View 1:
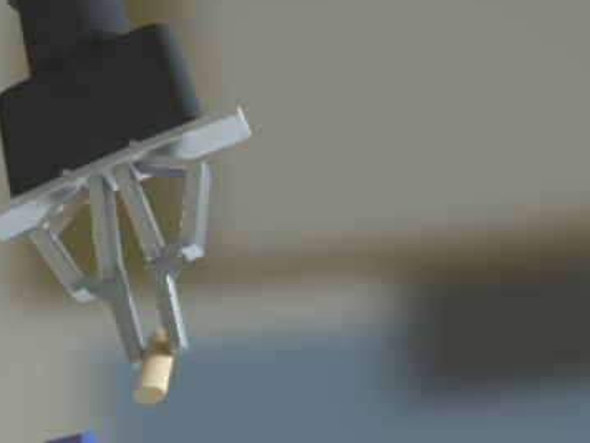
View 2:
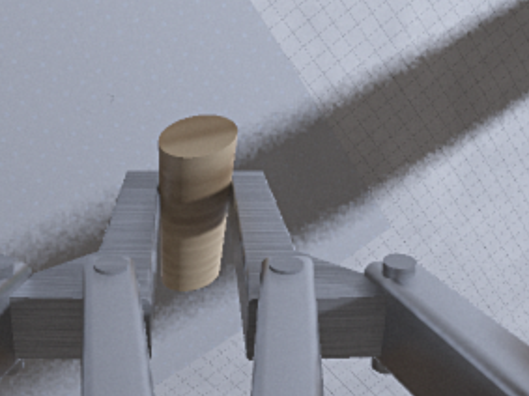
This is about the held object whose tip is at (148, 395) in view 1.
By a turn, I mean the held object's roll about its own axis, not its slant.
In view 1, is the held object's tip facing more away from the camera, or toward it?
toward
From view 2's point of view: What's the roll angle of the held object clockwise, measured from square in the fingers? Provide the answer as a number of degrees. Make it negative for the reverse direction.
-15
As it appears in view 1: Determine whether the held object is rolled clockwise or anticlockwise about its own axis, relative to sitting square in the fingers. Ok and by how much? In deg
15° clockwise
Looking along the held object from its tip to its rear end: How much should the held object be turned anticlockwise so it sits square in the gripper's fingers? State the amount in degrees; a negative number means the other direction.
+15
